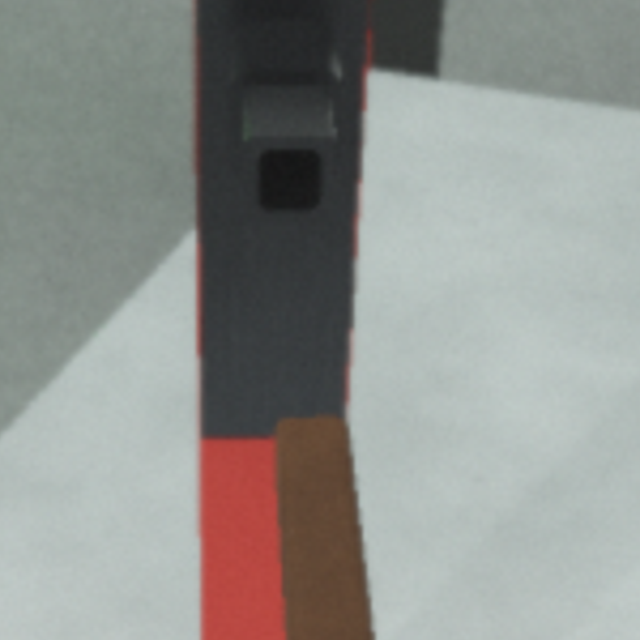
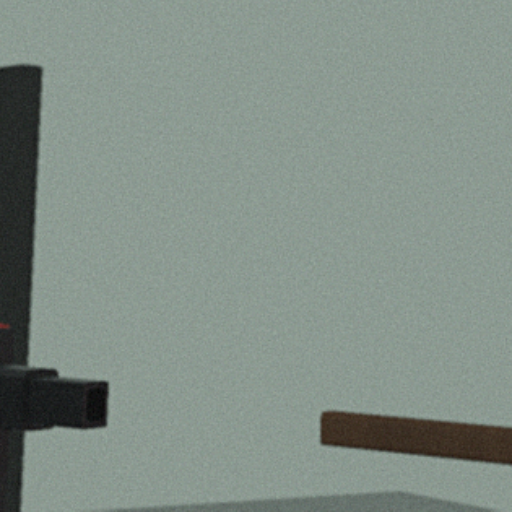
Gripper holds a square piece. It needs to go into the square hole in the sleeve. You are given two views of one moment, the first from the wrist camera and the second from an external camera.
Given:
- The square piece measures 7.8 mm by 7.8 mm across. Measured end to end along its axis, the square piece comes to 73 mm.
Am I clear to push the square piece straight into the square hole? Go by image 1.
Yes. It's lined up and straight, so slide it straight in.
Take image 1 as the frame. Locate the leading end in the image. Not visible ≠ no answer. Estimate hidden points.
[311, 449]
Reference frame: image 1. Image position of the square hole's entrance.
[289, 180]
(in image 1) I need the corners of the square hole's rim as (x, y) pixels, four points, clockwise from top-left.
[257, 149], [323, 148], [320, 211], [257, 211]
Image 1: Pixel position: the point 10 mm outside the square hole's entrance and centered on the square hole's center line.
[292, 214]
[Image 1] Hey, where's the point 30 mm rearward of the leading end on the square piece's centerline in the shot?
[328, 625]
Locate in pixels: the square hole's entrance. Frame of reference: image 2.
[95, 405]
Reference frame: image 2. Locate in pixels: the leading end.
[327, 427]
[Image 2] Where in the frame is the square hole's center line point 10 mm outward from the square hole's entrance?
[128, 408]
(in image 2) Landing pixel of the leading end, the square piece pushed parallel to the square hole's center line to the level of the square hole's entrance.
[95, 405]
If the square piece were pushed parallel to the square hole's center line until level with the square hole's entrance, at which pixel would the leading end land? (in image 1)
[290, 180]
